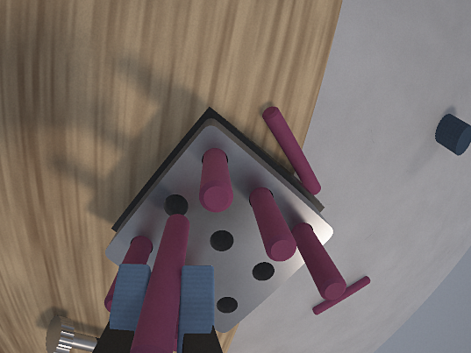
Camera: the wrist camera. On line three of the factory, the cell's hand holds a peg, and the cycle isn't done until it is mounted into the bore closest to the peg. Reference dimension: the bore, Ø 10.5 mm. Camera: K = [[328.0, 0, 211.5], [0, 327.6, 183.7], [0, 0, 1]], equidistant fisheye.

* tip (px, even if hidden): [178, 223]
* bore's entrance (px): [175, 206]
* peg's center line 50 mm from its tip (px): [161, 304]
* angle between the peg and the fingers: 23°
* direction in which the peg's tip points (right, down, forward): [0.00, -0.32, 0.95]
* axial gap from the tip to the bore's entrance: 9 mm
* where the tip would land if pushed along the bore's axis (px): [180, 214]

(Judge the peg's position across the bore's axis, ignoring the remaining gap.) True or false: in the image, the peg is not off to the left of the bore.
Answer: True

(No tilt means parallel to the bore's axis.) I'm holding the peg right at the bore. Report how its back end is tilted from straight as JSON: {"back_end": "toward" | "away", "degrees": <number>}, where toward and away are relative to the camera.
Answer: {"back_end": "away", "degrees": 2}

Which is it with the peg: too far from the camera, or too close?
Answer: Too far from the camera, 3 mm.

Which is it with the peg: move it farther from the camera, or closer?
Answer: Move it closer to the camera, 3 mm.
